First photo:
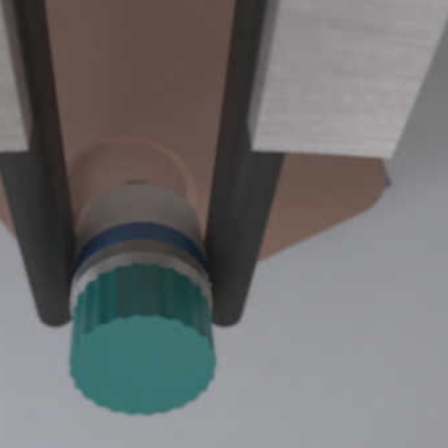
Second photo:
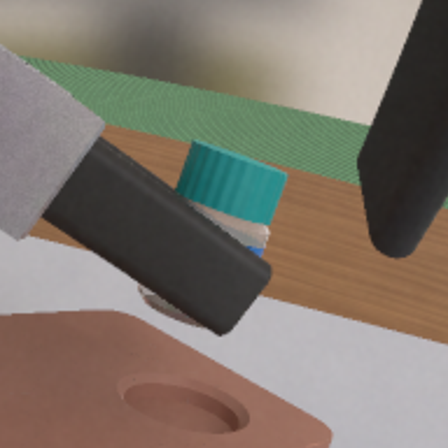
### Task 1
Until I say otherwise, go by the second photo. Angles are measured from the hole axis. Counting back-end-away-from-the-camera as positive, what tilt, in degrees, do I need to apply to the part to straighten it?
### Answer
-3 degrees

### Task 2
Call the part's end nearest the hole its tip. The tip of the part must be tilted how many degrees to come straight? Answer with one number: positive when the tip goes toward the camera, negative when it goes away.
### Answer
-3°

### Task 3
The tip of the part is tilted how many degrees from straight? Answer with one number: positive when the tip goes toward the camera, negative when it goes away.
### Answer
+3°

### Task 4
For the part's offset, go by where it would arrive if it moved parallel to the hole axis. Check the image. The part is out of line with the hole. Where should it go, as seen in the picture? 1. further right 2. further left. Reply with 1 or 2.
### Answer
1

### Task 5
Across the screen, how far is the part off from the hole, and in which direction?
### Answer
5.6 mm to the left

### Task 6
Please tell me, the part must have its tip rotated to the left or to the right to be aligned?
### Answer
To the right.

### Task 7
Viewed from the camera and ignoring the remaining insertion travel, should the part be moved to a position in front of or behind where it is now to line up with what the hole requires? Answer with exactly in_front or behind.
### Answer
in_front

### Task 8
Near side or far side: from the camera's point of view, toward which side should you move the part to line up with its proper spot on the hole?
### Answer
Near side

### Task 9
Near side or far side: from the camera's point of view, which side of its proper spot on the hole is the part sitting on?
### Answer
Far side
